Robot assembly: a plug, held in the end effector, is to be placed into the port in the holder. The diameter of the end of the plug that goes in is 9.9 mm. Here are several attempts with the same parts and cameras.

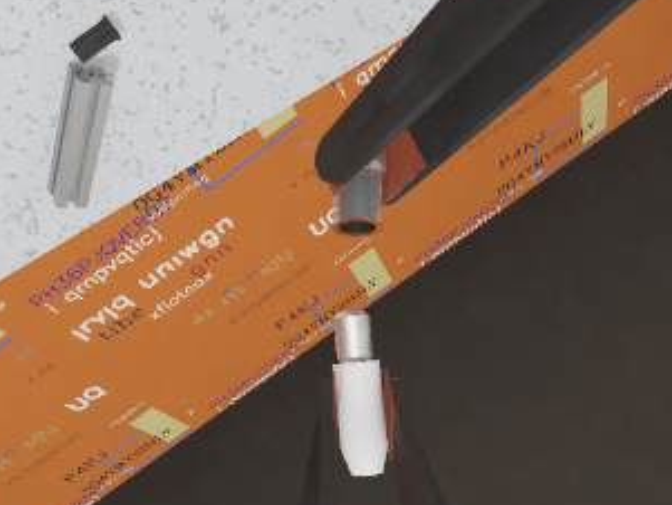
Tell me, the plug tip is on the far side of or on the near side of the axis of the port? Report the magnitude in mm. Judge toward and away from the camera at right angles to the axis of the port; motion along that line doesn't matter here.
Near side, 0.9 mm
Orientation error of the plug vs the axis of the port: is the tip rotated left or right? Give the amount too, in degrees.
Left, 4.8°

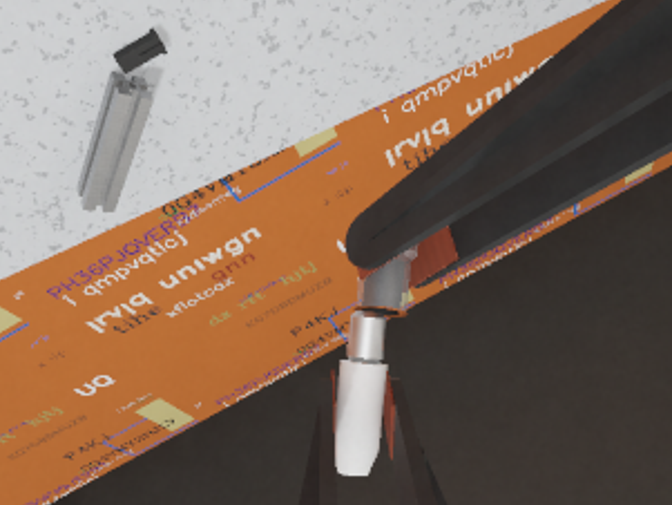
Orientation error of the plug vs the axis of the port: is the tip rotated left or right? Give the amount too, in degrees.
Right, 0.1°

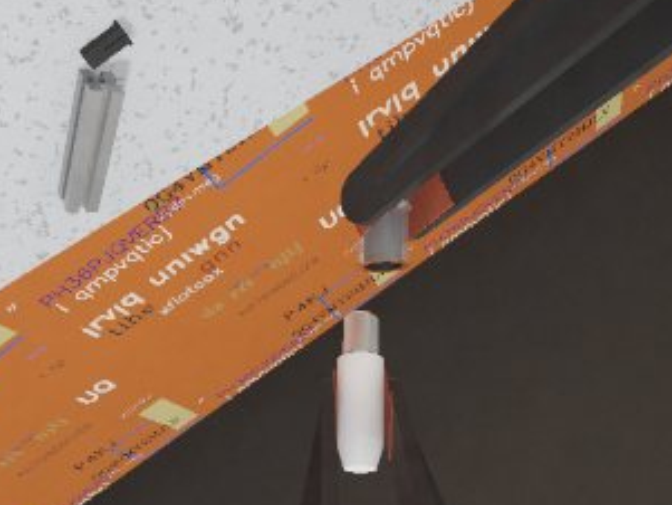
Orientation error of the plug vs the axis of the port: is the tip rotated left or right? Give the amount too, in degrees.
Right, 1.1°

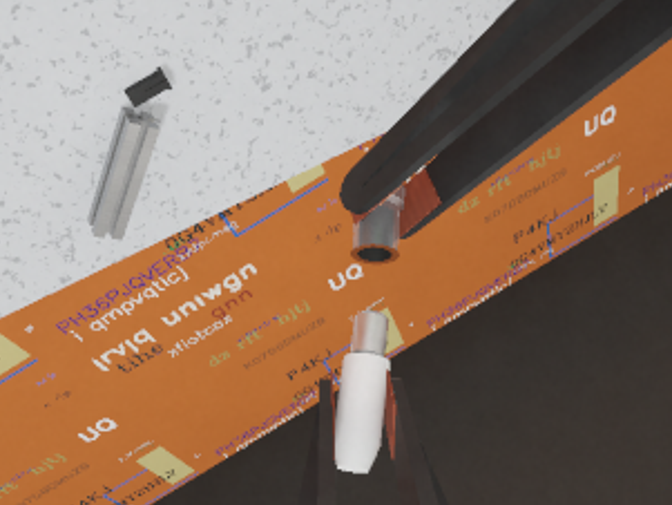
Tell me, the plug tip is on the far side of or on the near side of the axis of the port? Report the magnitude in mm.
Near side, 8.9 mm
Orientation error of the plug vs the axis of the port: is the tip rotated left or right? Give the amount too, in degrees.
Right, 4.1°

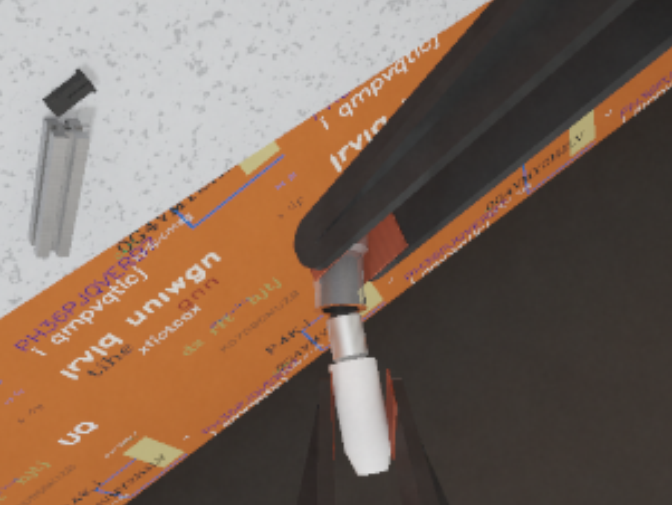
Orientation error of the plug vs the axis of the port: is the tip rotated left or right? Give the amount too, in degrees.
Left, 8.0°

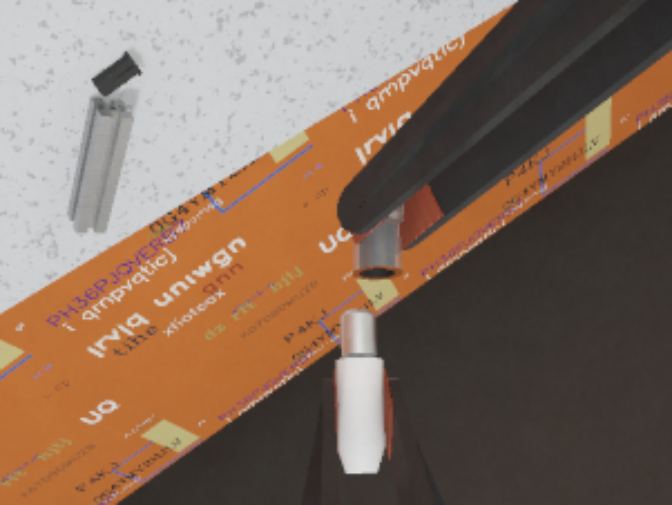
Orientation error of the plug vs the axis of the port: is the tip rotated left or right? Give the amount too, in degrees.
0.0°
